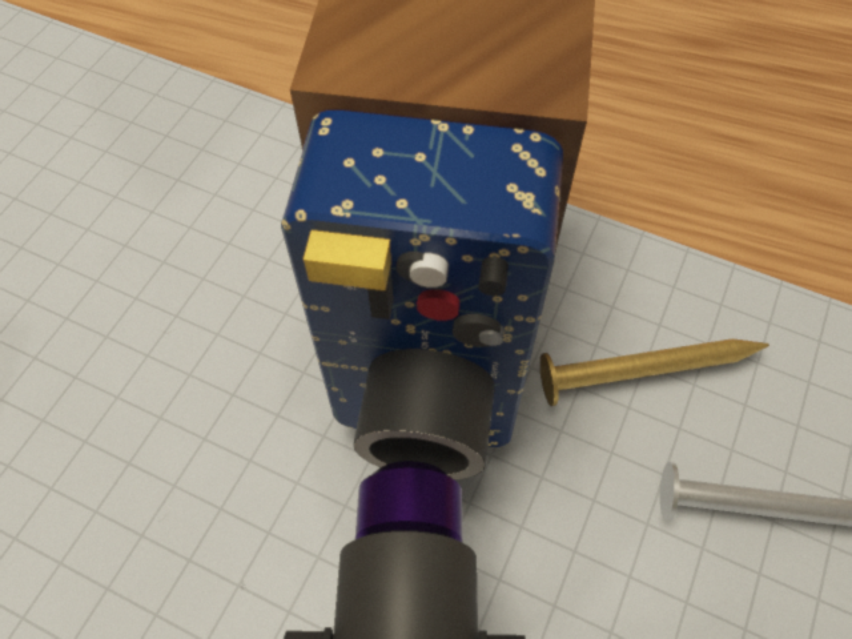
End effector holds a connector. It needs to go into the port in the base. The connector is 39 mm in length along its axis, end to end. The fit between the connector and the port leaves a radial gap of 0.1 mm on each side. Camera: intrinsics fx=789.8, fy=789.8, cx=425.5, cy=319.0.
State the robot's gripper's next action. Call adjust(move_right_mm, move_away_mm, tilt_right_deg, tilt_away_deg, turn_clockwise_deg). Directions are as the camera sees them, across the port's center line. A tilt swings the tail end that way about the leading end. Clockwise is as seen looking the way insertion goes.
adjust(0.9, 1.4, -7, 8, 0)
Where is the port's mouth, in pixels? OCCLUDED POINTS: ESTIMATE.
[419, 456]
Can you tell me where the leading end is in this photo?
[410, 477]
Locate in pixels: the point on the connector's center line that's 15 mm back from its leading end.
[408, 564]
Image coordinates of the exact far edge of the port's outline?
[416, 472]
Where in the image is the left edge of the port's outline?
[369, 448]
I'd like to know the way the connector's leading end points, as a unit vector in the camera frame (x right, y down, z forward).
[0.02, -0.80, 0.60]
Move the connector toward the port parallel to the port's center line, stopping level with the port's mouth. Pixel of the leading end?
[414, 453]
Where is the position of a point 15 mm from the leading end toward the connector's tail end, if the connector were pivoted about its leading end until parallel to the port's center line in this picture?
[395, 566]
